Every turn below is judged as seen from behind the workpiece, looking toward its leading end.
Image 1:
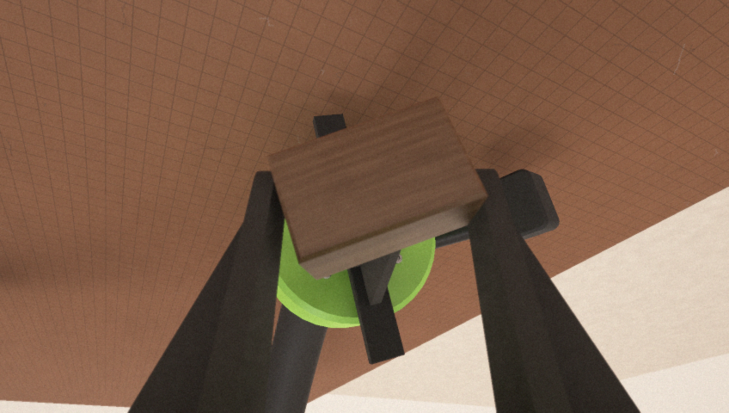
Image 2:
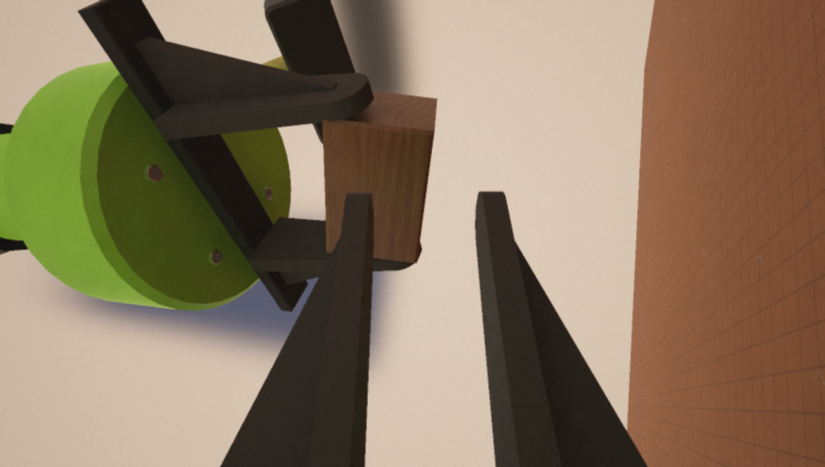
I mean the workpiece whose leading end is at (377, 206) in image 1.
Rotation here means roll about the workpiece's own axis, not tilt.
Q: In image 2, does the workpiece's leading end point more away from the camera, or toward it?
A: toward

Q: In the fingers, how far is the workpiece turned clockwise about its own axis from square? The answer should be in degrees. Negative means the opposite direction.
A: -19

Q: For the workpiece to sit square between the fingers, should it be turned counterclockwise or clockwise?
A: clockwise
